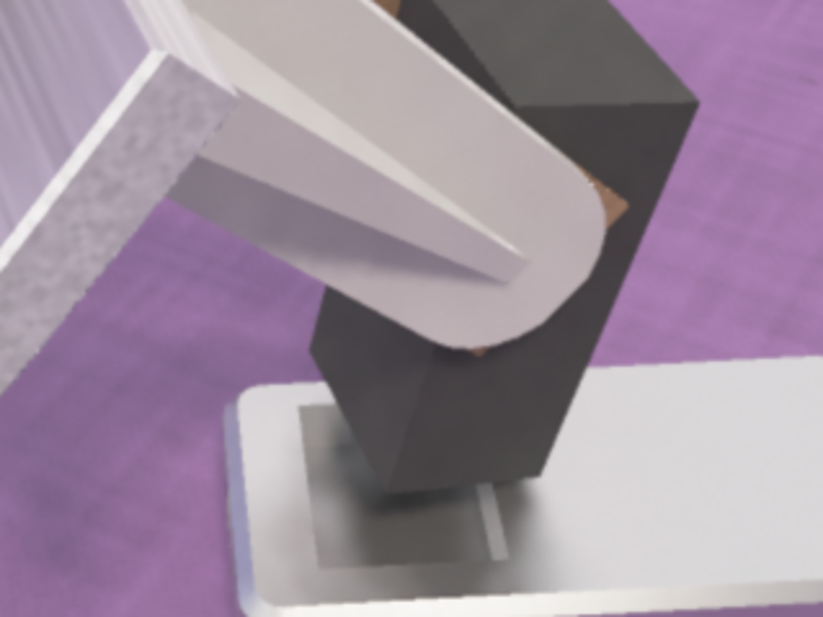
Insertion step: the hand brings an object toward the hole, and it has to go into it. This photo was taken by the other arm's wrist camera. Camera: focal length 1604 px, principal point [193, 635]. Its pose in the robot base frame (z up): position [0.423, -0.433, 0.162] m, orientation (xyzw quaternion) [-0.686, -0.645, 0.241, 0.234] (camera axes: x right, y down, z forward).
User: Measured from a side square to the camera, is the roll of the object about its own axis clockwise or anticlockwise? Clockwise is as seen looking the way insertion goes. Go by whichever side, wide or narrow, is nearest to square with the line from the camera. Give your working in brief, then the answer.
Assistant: Across its tip, its midline runs from [345, 420] to [495, 406]
Square to the camera, that would run from [341, 387] to [501, 439]
So it's rolled about 35° anticlockwise
Answer: anticlockwise
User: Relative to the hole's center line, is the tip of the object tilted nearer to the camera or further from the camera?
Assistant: nearer
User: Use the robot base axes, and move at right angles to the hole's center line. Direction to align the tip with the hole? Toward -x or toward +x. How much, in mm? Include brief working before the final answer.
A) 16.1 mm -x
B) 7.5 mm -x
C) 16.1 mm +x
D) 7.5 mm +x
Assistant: Move to the right ≈ -1.9 mm, along [0.21, 0.98, 0.00]
Move further from the camera ≈ -8.1 mm, along [-0.98, 0.21, 0.00]
x: -1.9 × 0.21 + -8.1 × -0.98 = 7.5 mm
Answer: D
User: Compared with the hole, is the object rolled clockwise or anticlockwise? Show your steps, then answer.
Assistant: Across its tip, its midline runs from [345, 420] to [495, 406]
Matched to the hole, that would run from [340, 405] to [501, 420]
So it's rolled about 15° anticlockwise
Answer: anticlockwise
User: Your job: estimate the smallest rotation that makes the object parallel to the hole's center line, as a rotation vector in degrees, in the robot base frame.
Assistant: [11, 2, 0]
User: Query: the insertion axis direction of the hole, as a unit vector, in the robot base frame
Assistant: [0.00, 0.00, -1.00]
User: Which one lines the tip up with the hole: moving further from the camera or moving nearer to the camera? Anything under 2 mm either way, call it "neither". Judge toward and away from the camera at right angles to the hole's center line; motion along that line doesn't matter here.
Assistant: nearer
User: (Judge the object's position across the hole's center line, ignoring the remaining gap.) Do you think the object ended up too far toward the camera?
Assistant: No
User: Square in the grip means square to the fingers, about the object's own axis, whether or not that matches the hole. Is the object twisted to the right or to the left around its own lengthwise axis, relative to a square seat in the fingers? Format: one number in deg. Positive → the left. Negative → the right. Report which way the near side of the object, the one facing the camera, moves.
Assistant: 0
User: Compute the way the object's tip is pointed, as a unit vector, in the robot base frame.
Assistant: [0.04, -0.19, -0.98]
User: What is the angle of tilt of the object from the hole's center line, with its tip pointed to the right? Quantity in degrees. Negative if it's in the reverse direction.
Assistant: -10
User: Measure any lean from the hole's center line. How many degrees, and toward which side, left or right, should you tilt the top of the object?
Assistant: 10 degrees, left
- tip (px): [421, 413]
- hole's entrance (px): [398, 478]
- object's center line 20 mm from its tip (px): [467, 278]
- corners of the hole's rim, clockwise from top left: [297, 405], [471, 396], [509, 559], [318, 569]
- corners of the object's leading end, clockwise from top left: [308, 351], [453, 340], [540, 478], [385, 494]
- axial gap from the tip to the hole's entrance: 3.5 mm
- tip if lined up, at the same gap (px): [400, 458]
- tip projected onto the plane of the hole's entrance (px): [419, 433]
